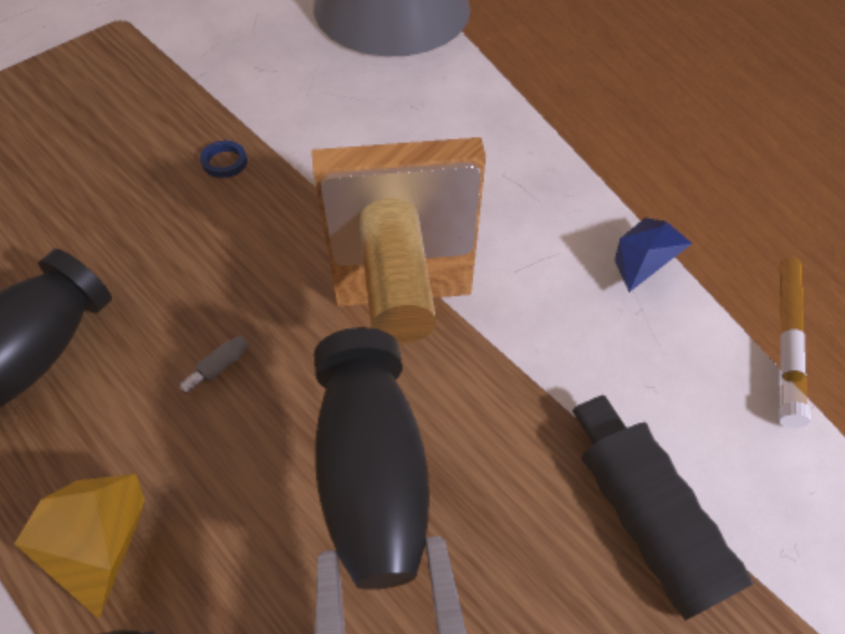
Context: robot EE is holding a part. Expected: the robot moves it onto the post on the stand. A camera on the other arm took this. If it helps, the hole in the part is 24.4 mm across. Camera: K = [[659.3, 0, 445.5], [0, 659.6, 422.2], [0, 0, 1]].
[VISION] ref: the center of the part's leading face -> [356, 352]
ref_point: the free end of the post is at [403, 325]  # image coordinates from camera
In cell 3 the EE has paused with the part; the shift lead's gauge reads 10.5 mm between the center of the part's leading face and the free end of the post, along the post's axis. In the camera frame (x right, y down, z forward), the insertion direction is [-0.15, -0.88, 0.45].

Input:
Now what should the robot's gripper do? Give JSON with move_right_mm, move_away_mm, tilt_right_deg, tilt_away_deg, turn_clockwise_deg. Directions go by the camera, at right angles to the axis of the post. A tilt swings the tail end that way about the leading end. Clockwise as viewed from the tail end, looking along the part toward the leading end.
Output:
{"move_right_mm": 18.0, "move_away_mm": 1.6, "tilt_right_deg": -1, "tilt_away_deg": 0, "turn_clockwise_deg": 0}
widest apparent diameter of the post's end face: 65 px
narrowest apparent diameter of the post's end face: 38 px
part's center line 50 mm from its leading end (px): [373, 481]
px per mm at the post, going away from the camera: 1.6
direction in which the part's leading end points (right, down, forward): [-0.17, -0.88, 0.45]
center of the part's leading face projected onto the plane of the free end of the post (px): [354, 328]
